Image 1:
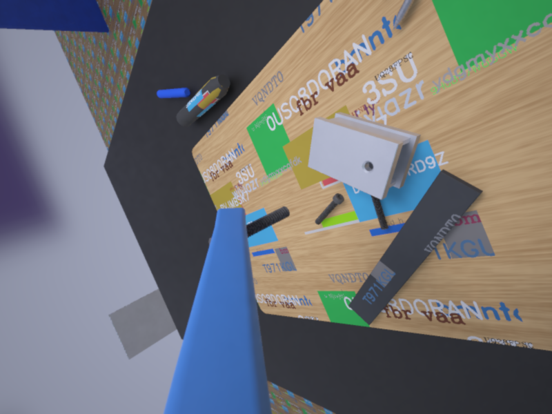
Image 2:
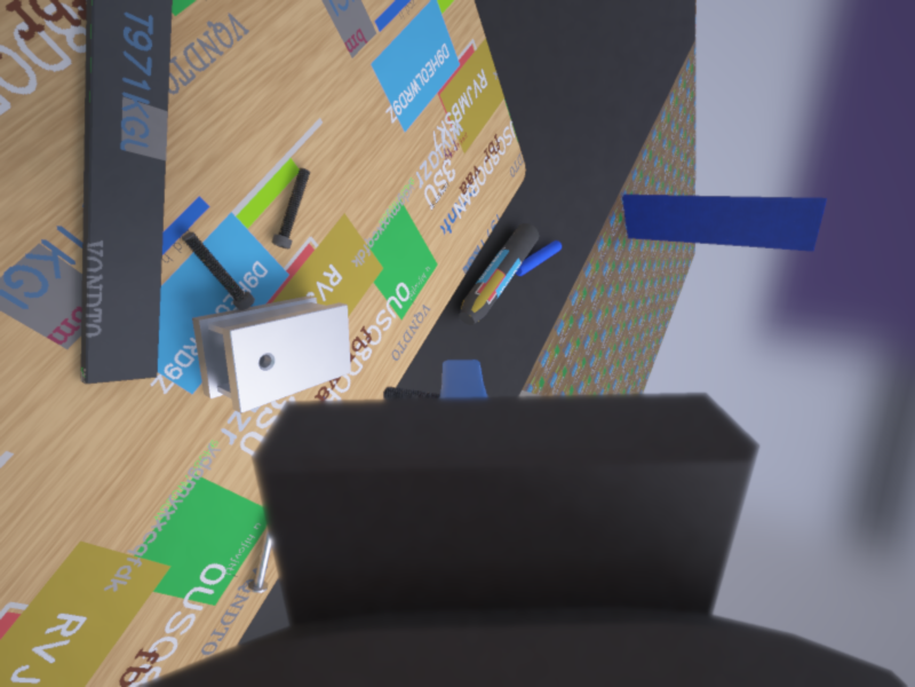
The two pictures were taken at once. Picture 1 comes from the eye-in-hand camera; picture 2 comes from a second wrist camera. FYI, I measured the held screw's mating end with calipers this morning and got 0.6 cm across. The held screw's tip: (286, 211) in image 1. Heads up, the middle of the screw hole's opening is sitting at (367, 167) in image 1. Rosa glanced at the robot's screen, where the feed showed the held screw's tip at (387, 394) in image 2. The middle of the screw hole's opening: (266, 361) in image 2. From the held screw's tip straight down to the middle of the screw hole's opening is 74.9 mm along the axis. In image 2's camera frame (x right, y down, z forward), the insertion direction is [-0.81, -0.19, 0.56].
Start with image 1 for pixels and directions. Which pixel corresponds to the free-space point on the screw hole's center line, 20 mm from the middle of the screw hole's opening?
(350, 175)
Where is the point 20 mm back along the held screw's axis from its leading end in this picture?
(253, 227)
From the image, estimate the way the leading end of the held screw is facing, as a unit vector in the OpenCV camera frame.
[0.78, -0.38, 0.50]
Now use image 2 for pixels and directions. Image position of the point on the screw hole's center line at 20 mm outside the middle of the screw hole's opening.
(293, 371)
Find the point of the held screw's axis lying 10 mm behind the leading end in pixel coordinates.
(409, 397)
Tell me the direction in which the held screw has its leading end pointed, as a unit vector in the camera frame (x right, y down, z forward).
[-0.85, -0.07, 0.52]
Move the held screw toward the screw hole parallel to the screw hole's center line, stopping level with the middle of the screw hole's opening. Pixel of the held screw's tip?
(267, 351)
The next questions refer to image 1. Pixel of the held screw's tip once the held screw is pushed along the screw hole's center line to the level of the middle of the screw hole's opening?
(364, 172)
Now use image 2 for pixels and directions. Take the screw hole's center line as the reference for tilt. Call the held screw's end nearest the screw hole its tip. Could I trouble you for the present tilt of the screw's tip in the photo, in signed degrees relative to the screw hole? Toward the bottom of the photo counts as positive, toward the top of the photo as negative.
+8°
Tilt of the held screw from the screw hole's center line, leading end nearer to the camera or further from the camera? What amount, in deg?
nearer, 1°
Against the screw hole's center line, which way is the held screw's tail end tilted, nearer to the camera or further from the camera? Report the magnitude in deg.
further, 1°
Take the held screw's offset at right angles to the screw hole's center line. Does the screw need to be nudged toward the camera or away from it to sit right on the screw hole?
Away from it
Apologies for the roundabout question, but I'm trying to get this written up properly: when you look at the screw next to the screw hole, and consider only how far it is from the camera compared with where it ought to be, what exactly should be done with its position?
Move it farther from the camera
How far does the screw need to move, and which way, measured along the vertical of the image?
4.3 mm toward the bottom
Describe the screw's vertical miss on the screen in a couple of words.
Too far up
